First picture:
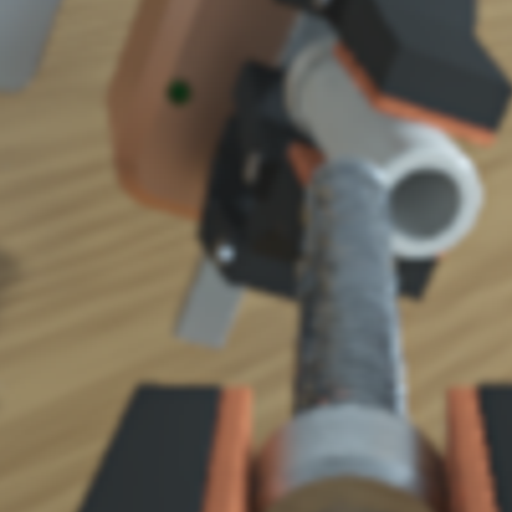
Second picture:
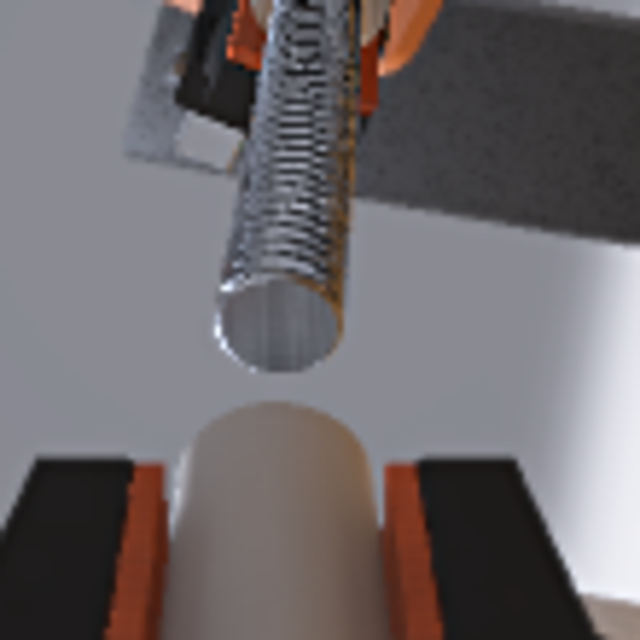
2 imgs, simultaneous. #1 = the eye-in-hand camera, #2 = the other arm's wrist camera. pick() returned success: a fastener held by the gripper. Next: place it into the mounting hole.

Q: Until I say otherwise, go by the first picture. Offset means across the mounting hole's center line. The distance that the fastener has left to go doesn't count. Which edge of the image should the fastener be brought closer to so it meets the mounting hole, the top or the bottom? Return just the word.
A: bottom
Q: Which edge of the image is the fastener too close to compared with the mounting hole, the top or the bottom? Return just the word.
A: top
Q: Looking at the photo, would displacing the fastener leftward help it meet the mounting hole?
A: No
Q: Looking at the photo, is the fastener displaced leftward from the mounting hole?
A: Yes
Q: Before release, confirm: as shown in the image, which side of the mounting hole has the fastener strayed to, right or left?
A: Left
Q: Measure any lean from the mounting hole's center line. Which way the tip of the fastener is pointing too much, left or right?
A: It points too much to the right.
